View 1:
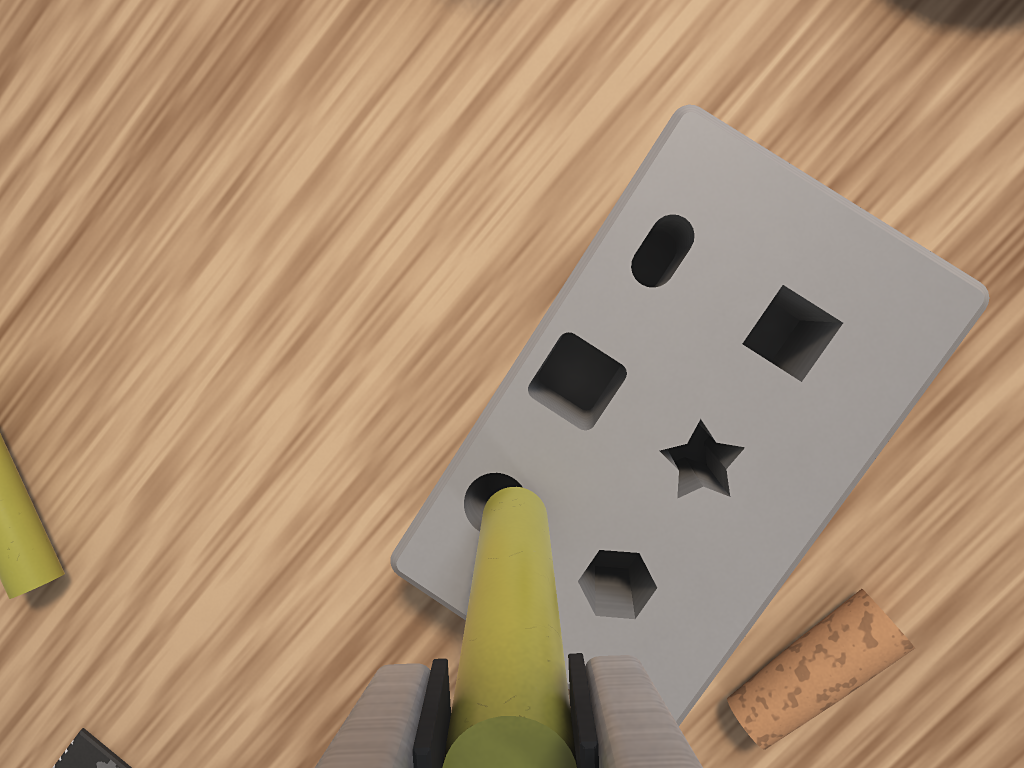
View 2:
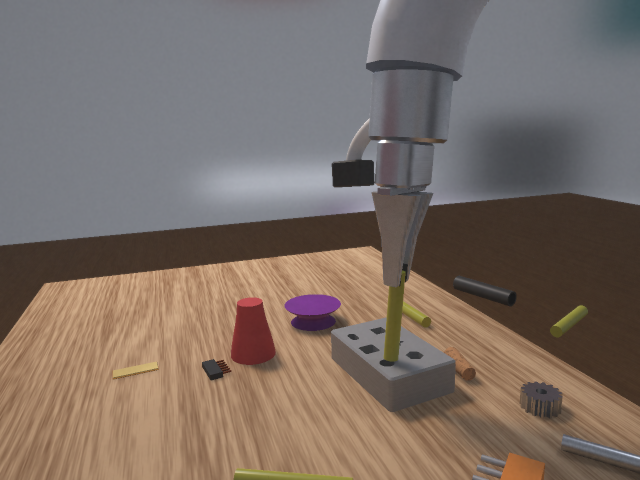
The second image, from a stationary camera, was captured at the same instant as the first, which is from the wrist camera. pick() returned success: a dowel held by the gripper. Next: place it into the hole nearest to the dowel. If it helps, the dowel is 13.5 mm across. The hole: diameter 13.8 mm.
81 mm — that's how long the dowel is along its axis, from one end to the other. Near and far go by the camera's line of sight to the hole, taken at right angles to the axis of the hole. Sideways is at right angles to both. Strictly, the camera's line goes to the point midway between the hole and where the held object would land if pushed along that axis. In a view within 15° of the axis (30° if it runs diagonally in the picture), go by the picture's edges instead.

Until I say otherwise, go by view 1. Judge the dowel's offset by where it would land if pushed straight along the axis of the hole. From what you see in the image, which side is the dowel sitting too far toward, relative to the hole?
The right
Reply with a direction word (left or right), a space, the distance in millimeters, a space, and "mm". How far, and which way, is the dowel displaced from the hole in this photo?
right 4.7 mm
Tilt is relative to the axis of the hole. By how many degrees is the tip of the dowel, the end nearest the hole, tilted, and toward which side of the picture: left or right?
6° to the left
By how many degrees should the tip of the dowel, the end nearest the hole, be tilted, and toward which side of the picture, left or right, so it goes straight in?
6° to the right
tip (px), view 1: (514, 518)
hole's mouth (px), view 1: (496, 504)
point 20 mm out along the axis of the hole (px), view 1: (482, 533)
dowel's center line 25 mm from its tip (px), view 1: (514, 563)
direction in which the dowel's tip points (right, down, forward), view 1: [0.01, -0.13, 0.99]
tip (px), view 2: (390, 358)
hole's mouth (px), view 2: (387, 362)
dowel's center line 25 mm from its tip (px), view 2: (393, 332)
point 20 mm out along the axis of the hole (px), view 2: (387, 342)
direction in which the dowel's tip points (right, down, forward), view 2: [-0.05, 0.98, 0.18]
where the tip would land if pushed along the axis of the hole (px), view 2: (390, 361)
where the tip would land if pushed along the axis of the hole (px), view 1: (516, 514)
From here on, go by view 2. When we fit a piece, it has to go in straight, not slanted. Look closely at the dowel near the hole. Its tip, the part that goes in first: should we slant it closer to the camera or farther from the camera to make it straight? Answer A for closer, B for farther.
B
